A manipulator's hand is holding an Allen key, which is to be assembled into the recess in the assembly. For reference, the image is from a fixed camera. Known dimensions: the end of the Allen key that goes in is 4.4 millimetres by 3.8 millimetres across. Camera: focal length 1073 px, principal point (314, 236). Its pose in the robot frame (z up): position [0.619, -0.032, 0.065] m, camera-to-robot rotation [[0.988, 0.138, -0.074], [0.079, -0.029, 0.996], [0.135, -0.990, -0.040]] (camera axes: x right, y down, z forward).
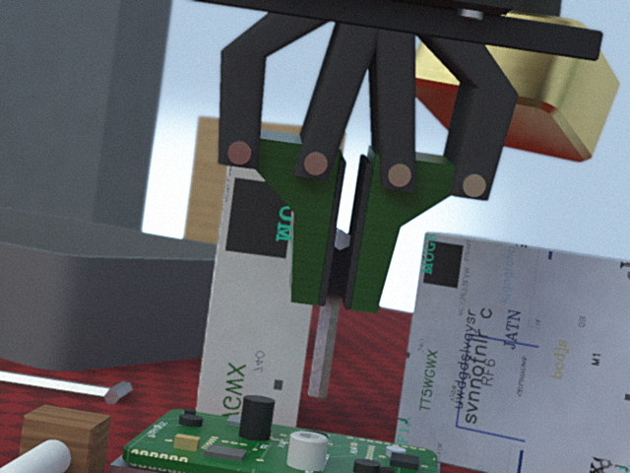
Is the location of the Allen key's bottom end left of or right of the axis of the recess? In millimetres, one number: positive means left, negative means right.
-0.4
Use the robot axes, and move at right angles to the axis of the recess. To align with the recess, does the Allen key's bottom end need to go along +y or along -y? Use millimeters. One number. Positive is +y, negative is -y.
-7.9
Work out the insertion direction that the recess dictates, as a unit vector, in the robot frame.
[0.00, 0.00, -1.00]
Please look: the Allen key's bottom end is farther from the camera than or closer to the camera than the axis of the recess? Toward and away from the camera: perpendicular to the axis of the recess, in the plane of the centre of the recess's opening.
Farther
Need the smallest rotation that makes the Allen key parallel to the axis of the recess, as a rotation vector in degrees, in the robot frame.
[0, 0, 0]
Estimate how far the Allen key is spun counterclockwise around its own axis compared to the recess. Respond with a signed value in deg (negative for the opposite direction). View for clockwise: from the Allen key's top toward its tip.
10
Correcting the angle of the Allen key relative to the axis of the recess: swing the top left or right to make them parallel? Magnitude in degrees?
0°
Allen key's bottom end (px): (317, 396)
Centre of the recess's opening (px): (309, 435)
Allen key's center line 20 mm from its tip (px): (330, 303)
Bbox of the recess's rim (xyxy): [299, 433, 319, 438]
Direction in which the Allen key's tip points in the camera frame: [-0.14, 0.99, 0.04]
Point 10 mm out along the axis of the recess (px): (316, 387)
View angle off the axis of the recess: 77°
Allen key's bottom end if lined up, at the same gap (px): (314, 403)
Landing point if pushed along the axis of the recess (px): (312, 427)
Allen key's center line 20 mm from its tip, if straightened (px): (329, 303)
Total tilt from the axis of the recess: 0°
